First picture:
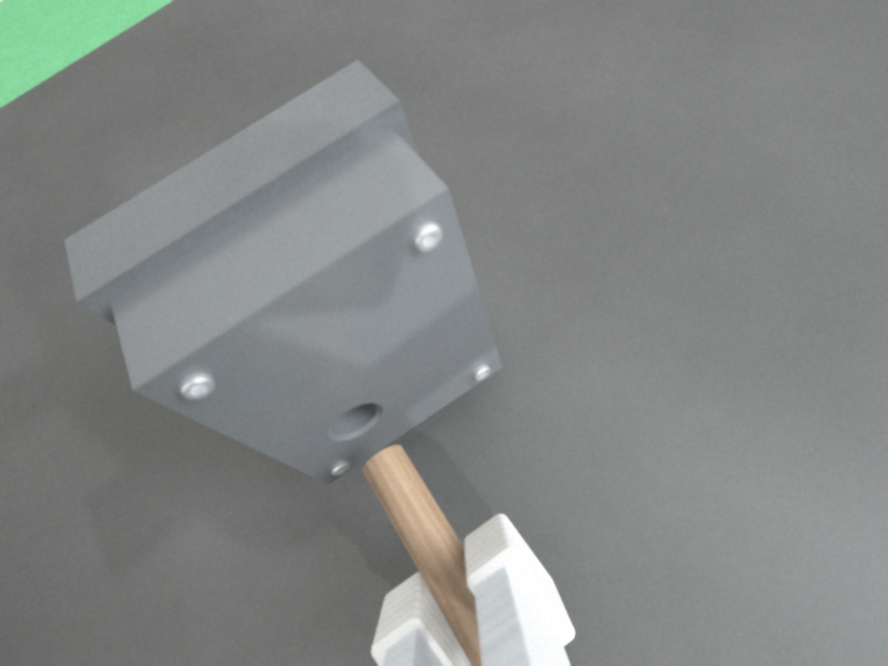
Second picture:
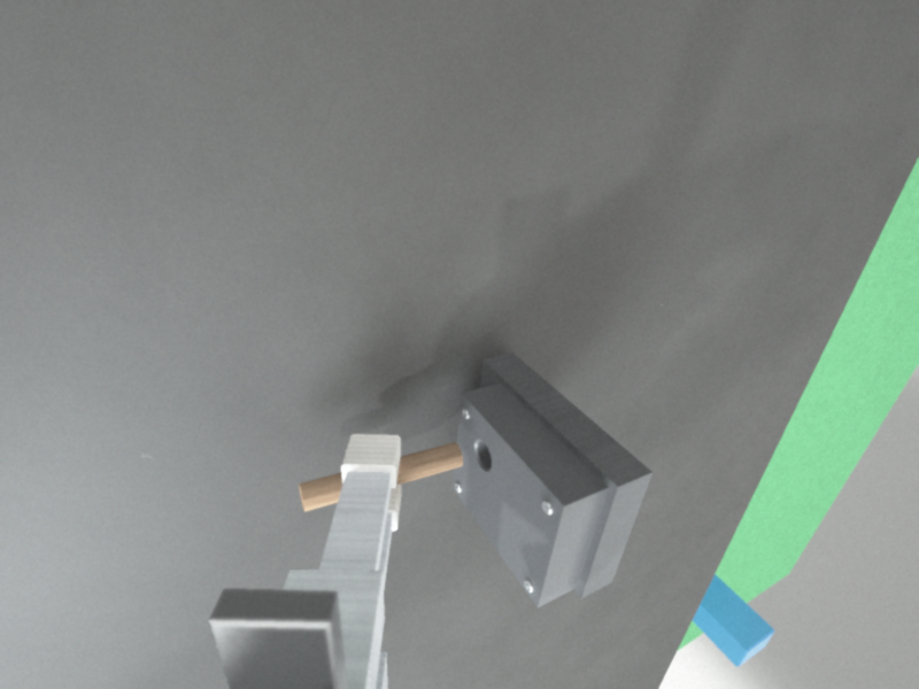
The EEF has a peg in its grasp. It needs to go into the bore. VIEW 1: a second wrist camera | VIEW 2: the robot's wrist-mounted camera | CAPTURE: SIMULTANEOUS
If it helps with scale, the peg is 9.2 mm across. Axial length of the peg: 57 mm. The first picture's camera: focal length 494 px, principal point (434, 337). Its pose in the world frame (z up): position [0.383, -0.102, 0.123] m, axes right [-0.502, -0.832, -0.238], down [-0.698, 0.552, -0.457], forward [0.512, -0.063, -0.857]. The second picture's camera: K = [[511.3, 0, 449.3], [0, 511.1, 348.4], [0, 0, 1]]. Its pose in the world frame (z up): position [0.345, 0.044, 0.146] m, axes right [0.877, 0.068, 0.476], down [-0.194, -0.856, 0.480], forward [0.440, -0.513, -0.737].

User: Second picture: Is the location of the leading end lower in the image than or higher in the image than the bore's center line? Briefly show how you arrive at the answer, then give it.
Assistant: Leading end at (457, 454), bore at (482, 455)
Gap along the axis ≈ 7.9 mm
Pushed straight in, it lands at (476, 448)
Its miss has a component of 9.0 px toward the top of the picture
Scale that way ≈ 2.74 px/mm
Offset = 9.0 / 2.74 = 3.3 mm
Final answer: Higher
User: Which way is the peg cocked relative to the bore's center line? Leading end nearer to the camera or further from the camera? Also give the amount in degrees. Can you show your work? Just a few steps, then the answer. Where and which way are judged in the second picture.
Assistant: If it were straight, the peg would be seen about 66° from end-on
It's seen about 70° from end-on
Its tail end leans 70 - 66 = 4° further from the camera, so its leading end points nearer to the camera
Final answer: Nearer, 4 degrees
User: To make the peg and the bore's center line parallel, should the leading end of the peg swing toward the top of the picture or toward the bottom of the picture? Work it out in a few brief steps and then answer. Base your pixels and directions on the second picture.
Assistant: Leading end at (457, 454)
50 mm back along its center line: (321, 492)
If it were straight, that would be at (324, 497)
The difference has a component of 6.5 px toward the top of the picture
At about 3.1 px/mm, that's 6.5 / 3.1 = 2.1 mm
Its tail end leans asin(2.1 / 50) = 2° that way, so its leading end points toward the bottom of the picture
Final answer: Up
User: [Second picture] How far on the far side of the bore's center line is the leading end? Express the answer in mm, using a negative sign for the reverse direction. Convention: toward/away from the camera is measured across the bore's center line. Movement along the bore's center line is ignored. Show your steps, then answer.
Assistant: The second picture: leading end at (457, 454), bore at (482, 455)
The first picture: leading end at (382, 458), bore at (356, 422)
Let g be the gap along the axis, d the offset away from the second picture's camera, and s the offset downward in the second picture
s ≈ -3.3 mm
In the second picture it looks 8.6 mm out along the axis: 0.9 g + 0.45 d = 8.6
In the first picture it looks 1.2 mm across the axis (right is positive): 0.85 d + 0.52 s = 1.2
Solving: g = 7.8 mm, d = 3.4 mm
Final answer: +3.4
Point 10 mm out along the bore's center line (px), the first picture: (377, 462)
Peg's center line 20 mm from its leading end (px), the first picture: (434, 546)
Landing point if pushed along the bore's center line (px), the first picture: (366, 428)
